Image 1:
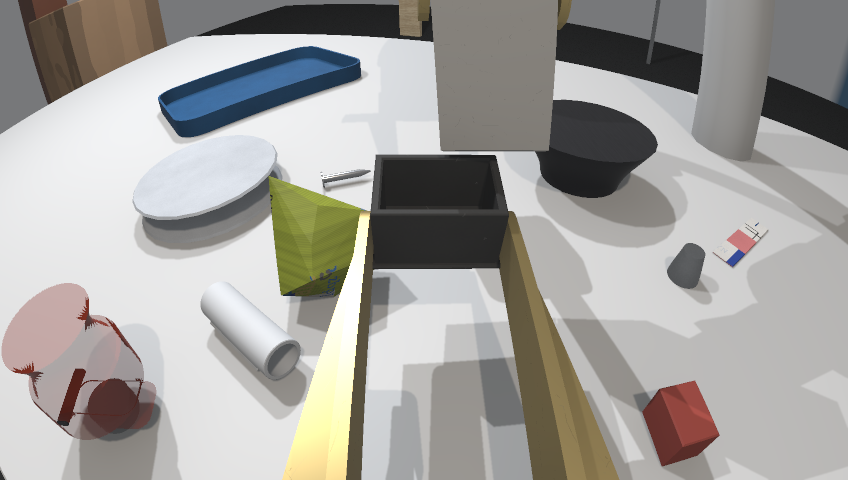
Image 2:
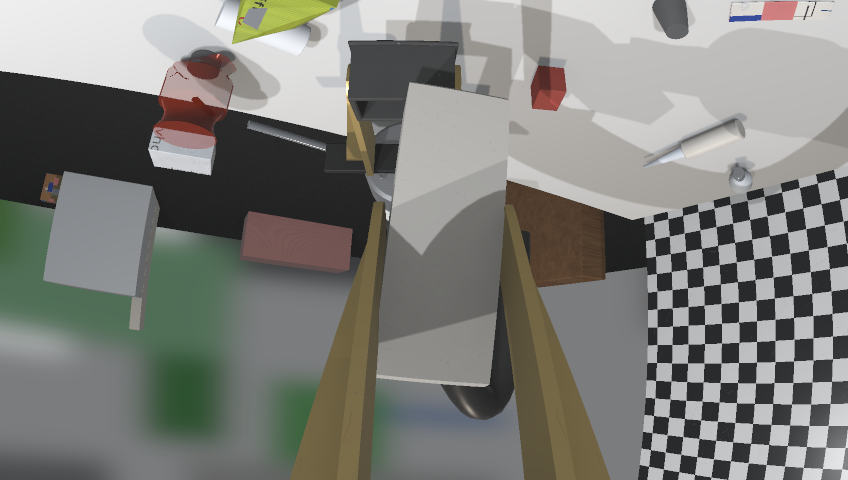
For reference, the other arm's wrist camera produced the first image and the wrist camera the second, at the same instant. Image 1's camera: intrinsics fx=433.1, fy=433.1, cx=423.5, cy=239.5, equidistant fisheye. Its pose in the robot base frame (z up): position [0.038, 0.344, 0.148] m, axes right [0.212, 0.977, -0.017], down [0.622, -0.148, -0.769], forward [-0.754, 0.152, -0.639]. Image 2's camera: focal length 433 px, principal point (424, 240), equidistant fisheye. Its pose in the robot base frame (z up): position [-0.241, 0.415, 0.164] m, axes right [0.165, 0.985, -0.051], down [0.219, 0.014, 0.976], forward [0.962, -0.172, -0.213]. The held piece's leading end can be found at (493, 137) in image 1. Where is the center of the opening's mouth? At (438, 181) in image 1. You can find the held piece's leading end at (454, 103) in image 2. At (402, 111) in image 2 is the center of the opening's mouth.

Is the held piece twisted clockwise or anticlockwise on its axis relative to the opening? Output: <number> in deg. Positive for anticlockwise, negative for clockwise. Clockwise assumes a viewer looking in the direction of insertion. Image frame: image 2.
-6
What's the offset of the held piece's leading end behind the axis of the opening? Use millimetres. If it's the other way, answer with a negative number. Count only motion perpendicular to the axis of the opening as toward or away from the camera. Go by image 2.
-20.6
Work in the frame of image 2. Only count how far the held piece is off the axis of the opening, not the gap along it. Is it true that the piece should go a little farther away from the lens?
Yes
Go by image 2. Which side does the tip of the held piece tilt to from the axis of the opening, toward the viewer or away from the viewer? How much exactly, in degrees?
Away, 9°
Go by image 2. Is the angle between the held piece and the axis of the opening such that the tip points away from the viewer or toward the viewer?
Away
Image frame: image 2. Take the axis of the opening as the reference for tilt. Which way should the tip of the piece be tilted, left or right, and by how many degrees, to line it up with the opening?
Left, 5 degrees
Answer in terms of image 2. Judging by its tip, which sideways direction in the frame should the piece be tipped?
Left
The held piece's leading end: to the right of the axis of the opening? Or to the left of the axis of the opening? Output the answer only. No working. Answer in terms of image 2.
Right
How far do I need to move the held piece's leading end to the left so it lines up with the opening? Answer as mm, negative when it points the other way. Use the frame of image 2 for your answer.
21.3
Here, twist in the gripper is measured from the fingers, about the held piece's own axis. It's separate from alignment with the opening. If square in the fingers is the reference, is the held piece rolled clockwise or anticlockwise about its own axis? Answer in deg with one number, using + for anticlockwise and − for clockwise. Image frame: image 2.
-6
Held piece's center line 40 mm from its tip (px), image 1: (493, 30)
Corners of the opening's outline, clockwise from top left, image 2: (355, 101), (447, 102), (443, 120), (362, 119)
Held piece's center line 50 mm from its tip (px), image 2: (442, 229)
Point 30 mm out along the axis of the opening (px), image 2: (399, 178)
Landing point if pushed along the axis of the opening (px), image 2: (454, 95)
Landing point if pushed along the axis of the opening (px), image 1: (492, 144)
